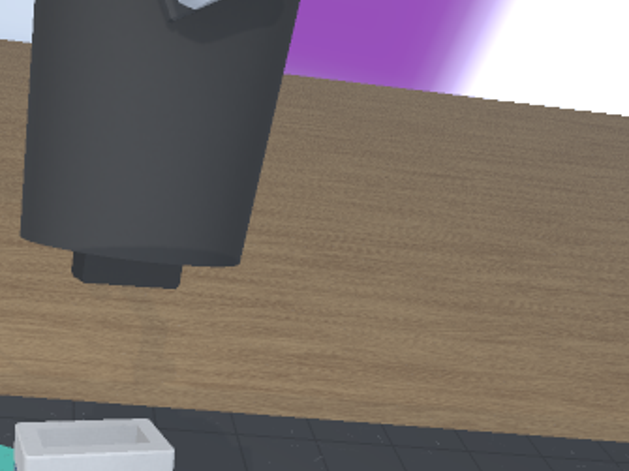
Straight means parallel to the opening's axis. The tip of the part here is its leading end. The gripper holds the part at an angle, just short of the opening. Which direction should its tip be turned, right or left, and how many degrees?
Right, 4 degrees

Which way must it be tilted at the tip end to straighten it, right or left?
right

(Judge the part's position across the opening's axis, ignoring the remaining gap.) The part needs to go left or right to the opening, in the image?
Left

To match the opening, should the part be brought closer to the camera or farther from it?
Closer

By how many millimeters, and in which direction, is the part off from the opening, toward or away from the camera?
3.8 mm away from the camera
